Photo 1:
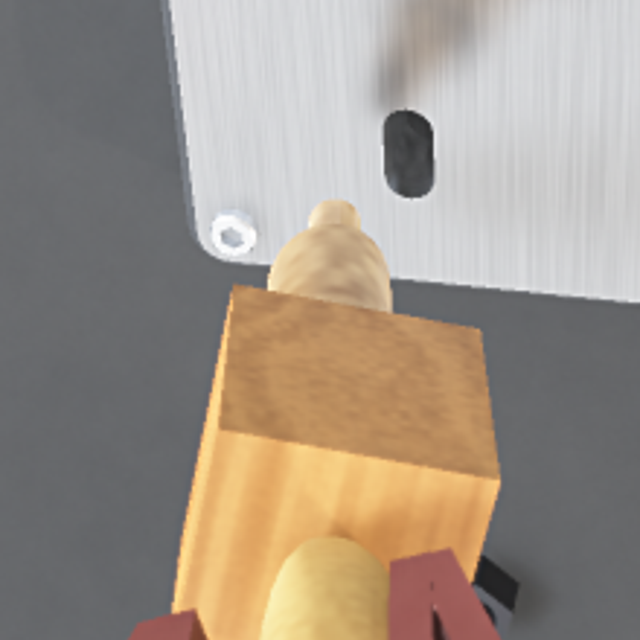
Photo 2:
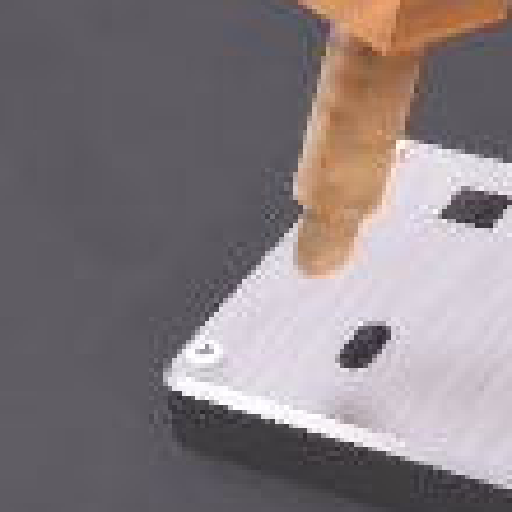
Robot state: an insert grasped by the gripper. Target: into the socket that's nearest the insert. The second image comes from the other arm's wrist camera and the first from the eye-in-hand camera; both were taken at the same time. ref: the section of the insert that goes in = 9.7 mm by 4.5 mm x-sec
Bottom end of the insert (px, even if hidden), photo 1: (329, 239)
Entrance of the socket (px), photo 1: (408, 154)
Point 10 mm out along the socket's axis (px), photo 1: (385, 217)
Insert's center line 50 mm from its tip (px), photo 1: (324, 543)
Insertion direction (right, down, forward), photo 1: [0.29, -0.62, 0.73]
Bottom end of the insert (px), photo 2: (319, 265)
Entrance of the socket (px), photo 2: (364, 345)
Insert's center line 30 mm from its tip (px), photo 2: (376, 45)
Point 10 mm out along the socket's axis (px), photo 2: (358, 282)
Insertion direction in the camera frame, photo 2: [0.07, 0.68, 0.73]
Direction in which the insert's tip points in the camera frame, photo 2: [-0.24, 0.72, 0.65]
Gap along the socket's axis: 12 mm
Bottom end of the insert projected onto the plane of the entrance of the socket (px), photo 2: (328, 342)
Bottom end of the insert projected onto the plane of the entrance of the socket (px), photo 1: (359, 162)
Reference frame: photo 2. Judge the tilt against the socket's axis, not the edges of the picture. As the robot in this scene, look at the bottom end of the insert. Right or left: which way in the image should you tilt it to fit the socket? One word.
right
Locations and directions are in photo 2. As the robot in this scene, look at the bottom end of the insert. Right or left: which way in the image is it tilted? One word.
left
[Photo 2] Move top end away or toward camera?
toward
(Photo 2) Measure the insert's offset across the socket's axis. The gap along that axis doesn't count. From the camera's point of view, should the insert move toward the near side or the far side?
Toward the near side.
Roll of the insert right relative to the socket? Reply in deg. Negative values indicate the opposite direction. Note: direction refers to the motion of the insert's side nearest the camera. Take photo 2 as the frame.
-13.1
